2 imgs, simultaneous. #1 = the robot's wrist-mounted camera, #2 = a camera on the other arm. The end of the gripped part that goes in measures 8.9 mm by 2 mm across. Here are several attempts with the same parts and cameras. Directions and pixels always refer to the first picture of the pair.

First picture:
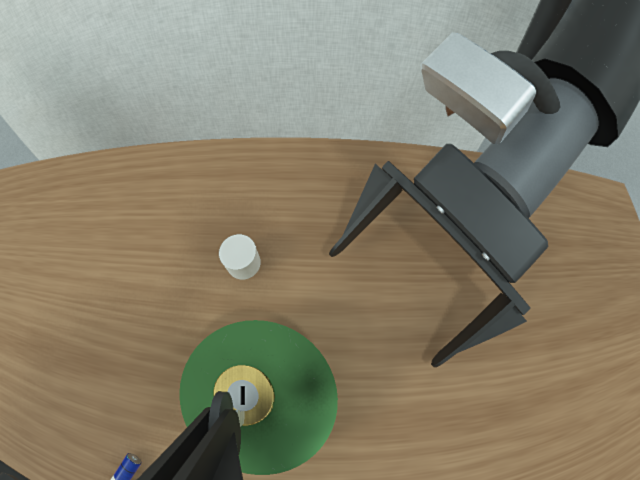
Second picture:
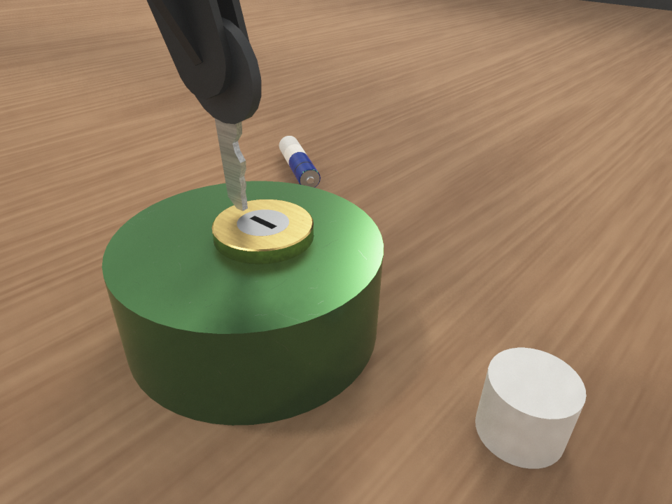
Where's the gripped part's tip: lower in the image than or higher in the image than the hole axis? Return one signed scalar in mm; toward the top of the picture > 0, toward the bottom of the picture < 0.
-8.3

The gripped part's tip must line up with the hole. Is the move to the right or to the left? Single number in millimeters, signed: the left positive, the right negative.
0.5

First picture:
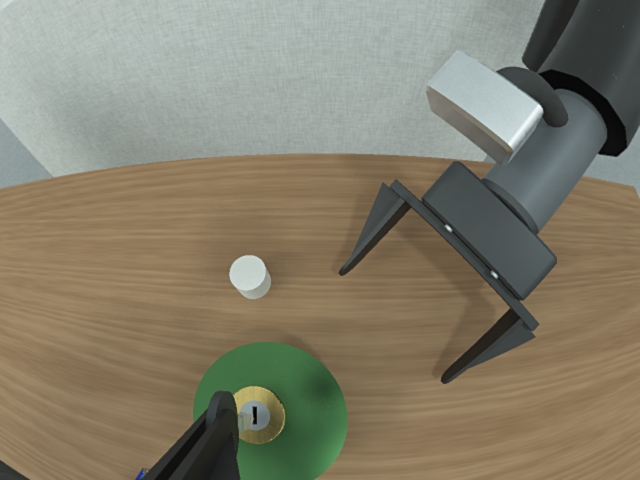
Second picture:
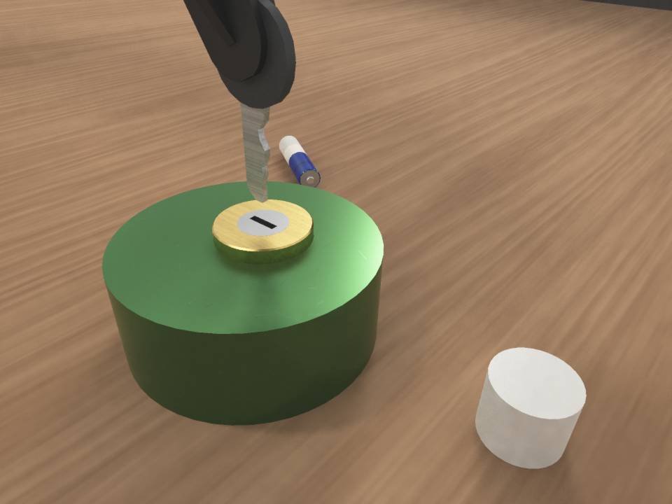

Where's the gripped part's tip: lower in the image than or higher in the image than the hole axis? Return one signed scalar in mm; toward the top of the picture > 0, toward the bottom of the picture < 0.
0.0

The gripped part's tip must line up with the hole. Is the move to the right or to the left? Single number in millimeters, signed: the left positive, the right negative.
0.0
